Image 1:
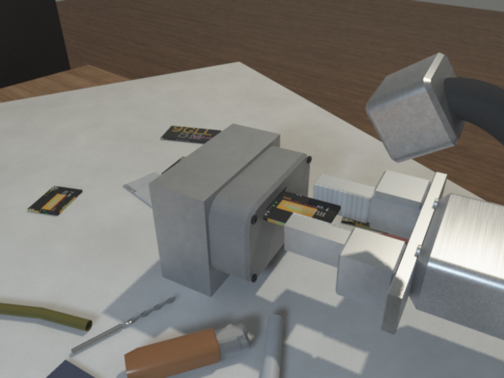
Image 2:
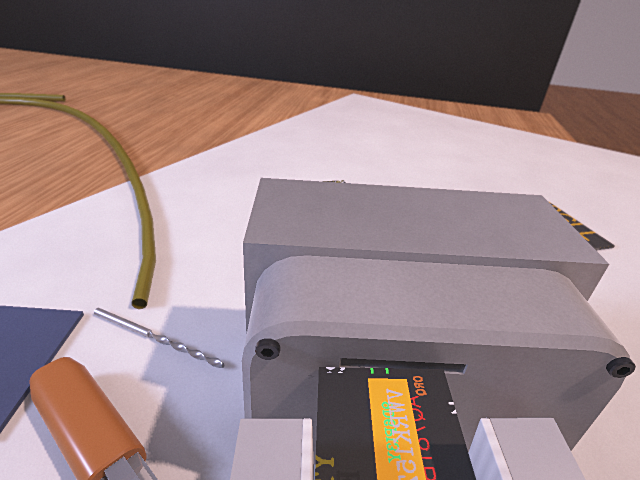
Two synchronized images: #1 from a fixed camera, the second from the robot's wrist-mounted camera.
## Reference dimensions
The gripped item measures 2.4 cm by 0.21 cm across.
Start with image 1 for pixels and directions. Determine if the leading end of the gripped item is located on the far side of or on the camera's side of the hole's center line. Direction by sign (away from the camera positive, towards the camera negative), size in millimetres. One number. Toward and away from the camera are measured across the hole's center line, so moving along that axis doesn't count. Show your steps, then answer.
Image 1: leading end at [274, 204], hole at [277, 198]
Image 2: leading end at [380, 371], hole at [403, 366]
Let g be the gap along the axis, d the offset away from image 1's camera, and s the offset downward in image 1
s ≈ 3.5 mm
In image 1 it looks -0.5 mm out along the axis: 0.93 g + 0.36 d = -0.5
In image 2 it looks -4.5 mm across the axis (right is positive): 0.57 d - 0.82 s = -4.5
Solving: g = 0.6 mm, d = -2.9 mm
=> -2.9
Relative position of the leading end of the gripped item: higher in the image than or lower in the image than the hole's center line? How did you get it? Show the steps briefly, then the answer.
Leading end at [274, 204], hole at [277, 198]
Gap along the axis ≈ 0.5 mm
Pushed straight in, it lands at [273, 204]
Its miss has a component of 6.7 px down in the image
Scale that way ≈ 1.91 px/mm
Offset = 6.7 / 1.91 = 3.5 mm
=> Lower
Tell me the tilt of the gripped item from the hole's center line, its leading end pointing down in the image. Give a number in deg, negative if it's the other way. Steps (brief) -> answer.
Leading end at [274, 204]
30 mm back along its center line: [328, 220]
If it were straight, that would be at [328, 221]
The difference has a component of 0.9 px up in the image
At about 2.03 px/mm, that's 0.9 / 2.03 = 0.4 mm
Its rear end leans asin(0.4 / 30) = 1° that way, so its leading end points down in the image
=> 1
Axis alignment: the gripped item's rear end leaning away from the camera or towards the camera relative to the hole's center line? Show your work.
Leading end at [274, 204]
30 mm back along its center line: [328, 220]
If it were straight, that would be at [328, 221]
The difference has a component of 0.8 px towards the camera
At about 0.5 px/mm, that's 0.8 / 0.5 = 1.6 mm
Its rear end leans asin(1.6 / 30) = 3° that way, so its leading end points away from the camera
=> Towards
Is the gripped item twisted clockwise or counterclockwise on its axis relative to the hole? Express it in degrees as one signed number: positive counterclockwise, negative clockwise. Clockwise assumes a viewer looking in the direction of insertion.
5
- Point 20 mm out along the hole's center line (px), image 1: [312, 209]
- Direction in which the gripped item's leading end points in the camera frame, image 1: [-0.86, -0.23, 0.46]
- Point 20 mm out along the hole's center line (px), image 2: [425, 471]
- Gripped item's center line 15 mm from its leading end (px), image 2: [389, 443]
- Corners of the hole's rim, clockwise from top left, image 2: [341, 358], [466, 365], [463, 373], [340, 367]
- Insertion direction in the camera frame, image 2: [0.01, -0.56, 0.83]
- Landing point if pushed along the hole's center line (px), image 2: [380, 368]
